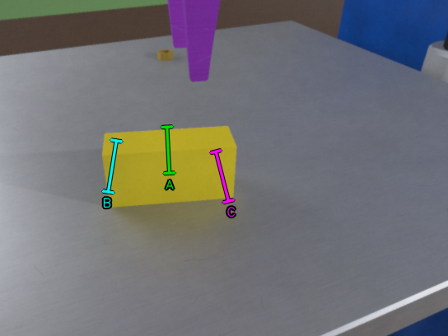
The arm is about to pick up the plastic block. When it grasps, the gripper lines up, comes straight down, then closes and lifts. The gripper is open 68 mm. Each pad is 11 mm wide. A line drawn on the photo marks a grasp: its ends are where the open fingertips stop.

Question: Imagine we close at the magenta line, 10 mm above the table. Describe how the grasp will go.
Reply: It's held firmly, and lifts cleanly.
